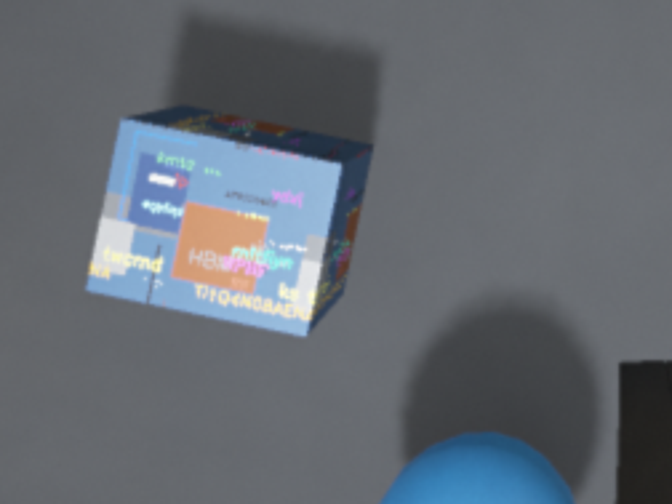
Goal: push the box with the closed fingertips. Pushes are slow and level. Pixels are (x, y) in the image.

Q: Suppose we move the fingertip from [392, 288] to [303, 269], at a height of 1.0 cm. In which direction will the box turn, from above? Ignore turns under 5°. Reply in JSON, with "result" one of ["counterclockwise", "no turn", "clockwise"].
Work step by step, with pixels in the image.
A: In the image, it goes mostly left.
The center of mass is at [240, 212]. Projected to the push's height, it's at [251, 206].
The push's line passes below the center of mass.
Pushing left, below the center of mass, turns it clockwise.
Answer: {"result": "clockwise"}
